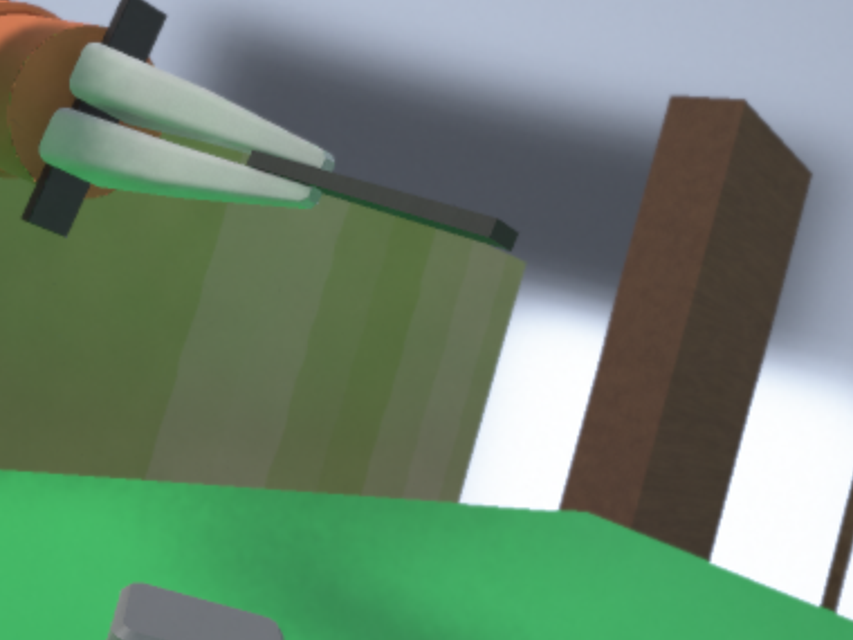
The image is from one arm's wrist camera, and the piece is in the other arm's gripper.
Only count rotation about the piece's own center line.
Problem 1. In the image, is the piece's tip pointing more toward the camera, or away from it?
Toward
